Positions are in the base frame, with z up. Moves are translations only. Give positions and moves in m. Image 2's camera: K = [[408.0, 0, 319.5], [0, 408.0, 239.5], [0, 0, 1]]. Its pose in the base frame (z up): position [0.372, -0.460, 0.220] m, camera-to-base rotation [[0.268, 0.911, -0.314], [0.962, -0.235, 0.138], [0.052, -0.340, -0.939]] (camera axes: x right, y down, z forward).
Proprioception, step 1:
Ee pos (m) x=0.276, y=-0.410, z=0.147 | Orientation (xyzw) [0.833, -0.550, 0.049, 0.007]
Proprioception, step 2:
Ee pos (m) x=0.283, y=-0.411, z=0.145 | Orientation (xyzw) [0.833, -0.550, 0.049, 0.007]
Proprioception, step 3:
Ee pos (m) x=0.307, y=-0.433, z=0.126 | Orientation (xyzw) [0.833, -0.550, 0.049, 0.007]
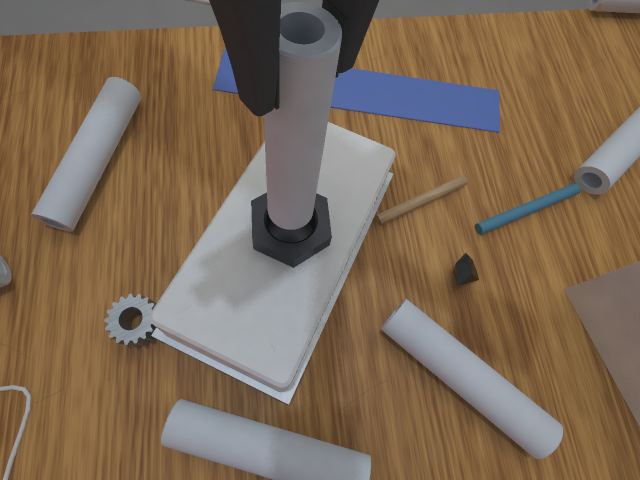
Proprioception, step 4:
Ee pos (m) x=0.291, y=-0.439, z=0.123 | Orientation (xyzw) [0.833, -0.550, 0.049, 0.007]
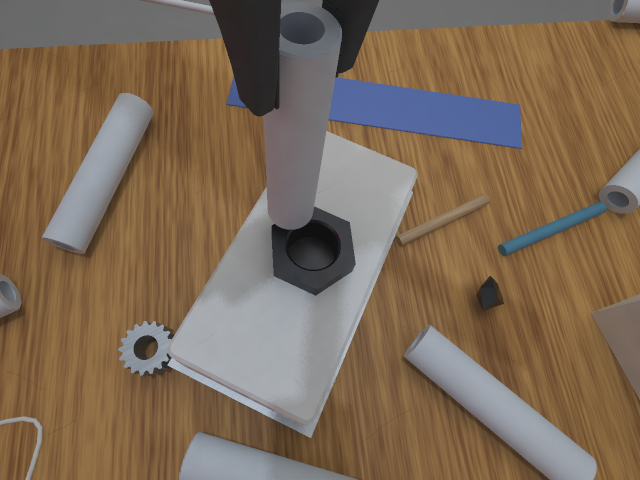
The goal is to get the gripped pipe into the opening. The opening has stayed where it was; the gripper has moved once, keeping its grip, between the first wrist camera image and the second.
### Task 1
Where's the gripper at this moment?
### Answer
x=0.291, y=-0.439, z=0.123
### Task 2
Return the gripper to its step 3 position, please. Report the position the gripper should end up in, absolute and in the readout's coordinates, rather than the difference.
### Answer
x=0.307, y=-0.433, z=0.126
